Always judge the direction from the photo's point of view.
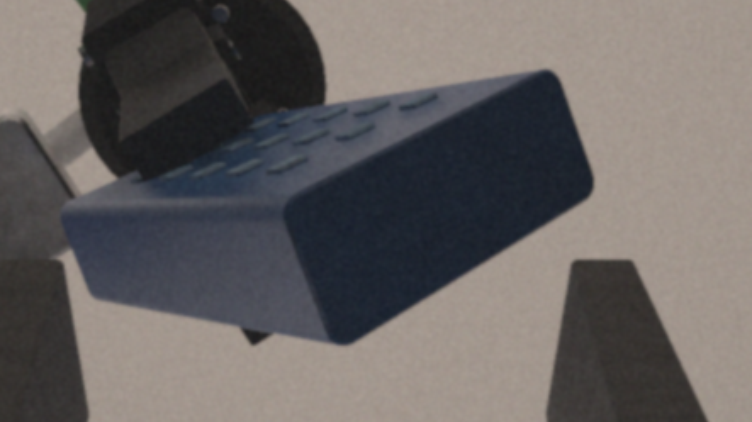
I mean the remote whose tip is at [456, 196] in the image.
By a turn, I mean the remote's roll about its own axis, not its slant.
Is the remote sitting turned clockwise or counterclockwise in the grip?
Clockwise

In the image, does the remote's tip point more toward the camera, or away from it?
Toward
